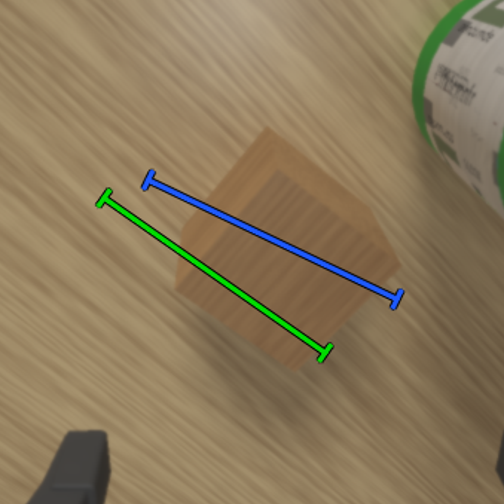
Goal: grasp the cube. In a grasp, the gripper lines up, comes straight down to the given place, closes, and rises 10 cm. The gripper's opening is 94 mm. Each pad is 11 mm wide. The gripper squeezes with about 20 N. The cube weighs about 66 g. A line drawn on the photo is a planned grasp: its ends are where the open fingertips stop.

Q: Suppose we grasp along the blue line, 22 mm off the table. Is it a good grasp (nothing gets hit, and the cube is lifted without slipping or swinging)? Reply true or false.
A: true
